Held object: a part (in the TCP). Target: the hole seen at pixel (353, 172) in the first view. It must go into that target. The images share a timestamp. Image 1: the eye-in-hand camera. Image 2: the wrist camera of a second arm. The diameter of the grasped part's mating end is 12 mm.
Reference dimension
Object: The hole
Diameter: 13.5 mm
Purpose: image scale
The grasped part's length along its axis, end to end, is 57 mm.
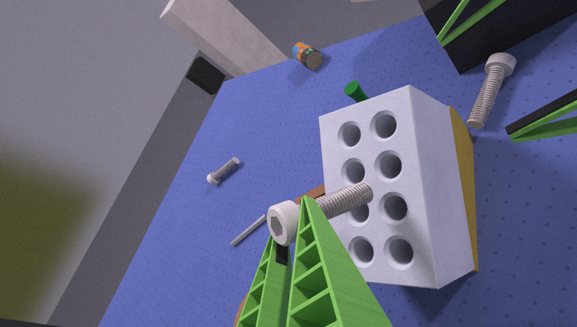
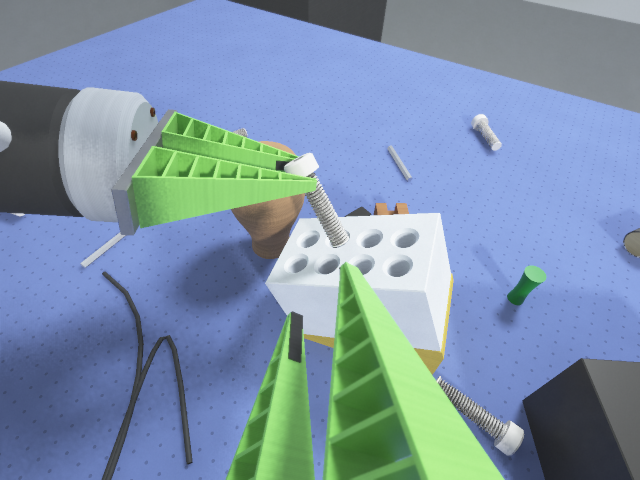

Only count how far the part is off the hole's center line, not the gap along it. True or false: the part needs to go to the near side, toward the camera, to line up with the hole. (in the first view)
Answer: False

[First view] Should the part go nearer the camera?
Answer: No

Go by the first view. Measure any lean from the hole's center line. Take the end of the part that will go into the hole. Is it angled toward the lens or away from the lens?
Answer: Toward the lens

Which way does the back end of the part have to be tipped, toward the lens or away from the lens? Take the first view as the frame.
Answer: Toward the lens

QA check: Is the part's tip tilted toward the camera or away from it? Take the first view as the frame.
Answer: The tip is tilted 11.9° toward the camera.

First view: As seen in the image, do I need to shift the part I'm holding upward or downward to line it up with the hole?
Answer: upward

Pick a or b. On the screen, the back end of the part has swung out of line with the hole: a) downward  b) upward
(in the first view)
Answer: a

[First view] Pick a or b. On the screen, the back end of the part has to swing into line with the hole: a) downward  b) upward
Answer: b

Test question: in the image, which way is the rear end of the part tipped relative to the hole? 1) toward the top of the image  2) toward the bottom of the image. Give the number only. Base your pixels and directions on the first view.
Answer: 2
